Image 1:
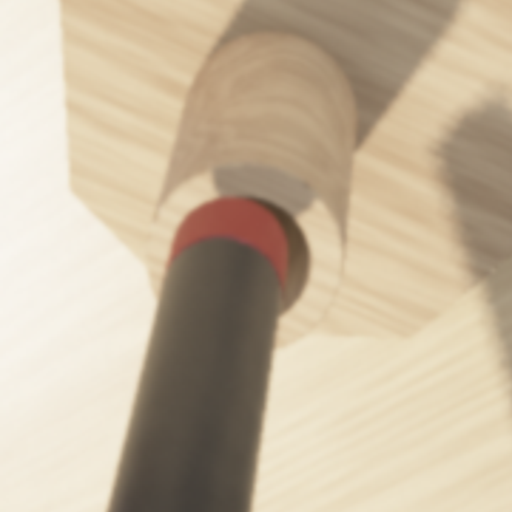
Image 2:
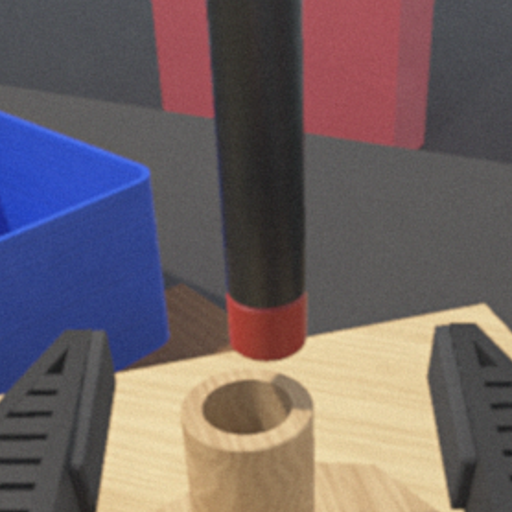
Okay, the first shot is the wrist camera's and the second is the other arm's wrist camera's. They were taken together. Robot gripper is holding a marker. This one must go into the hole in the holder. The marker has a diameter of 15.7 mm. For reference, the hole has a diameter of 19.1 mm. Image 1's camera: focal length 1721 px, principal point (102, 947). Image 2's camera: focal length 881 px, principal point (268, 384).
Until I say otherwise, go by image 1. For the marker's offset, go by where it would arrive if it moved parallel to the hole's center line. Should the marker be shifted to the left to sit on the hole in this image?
No
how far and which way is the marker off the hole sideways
2.2 mm left
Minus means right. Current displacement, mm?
2.2 mm
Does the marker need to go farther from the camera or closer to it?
Farther from the camera, by 6.9 mm.
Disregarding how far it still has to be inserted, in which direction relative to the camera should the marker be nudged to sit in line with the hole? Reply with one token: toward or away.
away
